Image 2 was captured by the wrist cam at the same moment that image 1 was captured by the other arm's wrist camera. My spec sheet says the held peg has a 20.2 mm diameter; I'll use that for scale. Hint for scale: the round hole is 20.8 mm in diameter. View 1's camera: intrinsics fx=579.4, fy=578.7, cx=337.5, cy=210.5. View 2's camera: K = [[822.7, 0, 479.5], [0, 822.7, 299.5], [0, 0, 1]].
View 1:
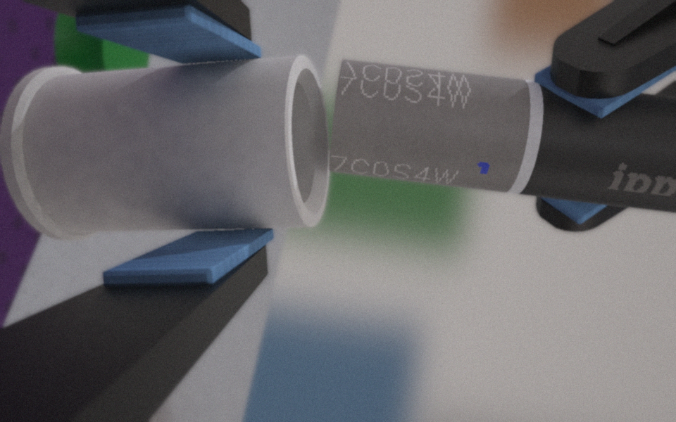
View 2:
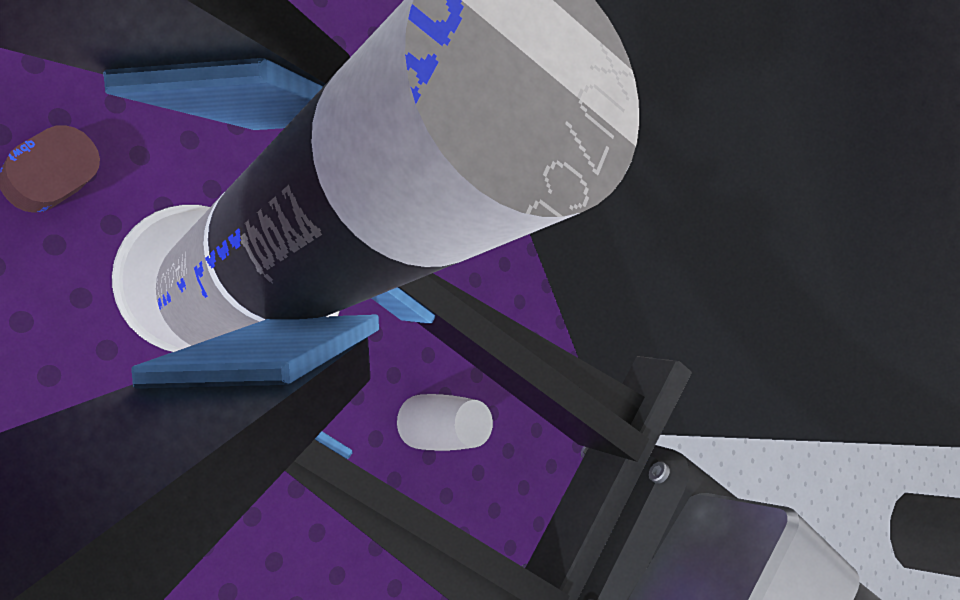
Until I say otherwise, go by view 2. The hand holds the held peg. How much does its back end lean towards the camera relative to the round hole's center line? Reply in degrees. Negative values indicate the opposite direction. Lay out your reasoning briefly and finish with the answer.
Tip at [222, 291]
50 mm back along its center line: [337, 212]
If it were straight, that would be at [352, 313]
The difference has a component of 26.5 px closer to the camera
At about 8.43 px/mm, that's 26.5 / 8.43 = 3.1 mm
Its back end leans asin(3.1 / 50) = 4° that way, so its tip points farther from the camera
=> 4

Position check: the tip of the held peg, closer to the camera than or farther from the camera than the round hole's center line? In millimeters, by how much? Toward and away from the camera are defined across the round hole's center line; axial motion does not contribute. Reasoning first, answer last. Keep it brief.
View 2: tip at [222, 291], round hole at [263, 290]
View 1: tip at [336, 116], round hole at [311, 142]
Let g be the gap along the axis, d the offset away from view 2's camera, and s the offset downward in view 2
s ≈ 1.2 mm
In view 2 it looks -6.4 mm out along the axis: 0.32 g + 0.95 d - 0.01 s = -6.4
In view 1 it looks 4.7 mm out along the axis: 0.97 g - 0.22 d - 0.1 s = 4.7
Solving: g = 3.2 mm, d = -7.8 mm
=> Closer, 7.8 mm

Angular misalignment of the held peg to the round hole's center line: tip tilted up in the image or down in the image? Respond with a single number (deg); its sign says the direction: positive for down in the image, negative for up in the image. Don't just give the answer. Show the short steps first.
Tip at [222, 291]
50 mm back along its center line: [337, 212]
If it were straight, that would be at [352, 313]
The difference has a component of 97.4 px up in the image
At about 9.07 px/mm, that's 97.4 / 9.07 = 10.7 mm
Its back end leans asin(10.7 / 50) = 12° that way, so its tip points down in the image
=> 12
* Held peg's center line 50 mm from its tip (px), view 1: [616, 148]
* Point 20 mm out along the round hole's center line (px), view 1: [430, 136]
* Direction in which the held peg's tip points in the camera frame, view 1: [-0.99, -0.12, 0.03]
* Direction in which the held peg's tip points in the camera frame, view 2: [-0.52, 0.16, 0.84]
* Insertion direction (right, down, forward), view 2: [-0.55, -0.06, 0.83]
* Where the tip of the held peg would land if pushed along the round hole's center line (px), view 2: [216, 290]
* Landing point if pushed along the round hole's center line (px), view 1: [319, 117]
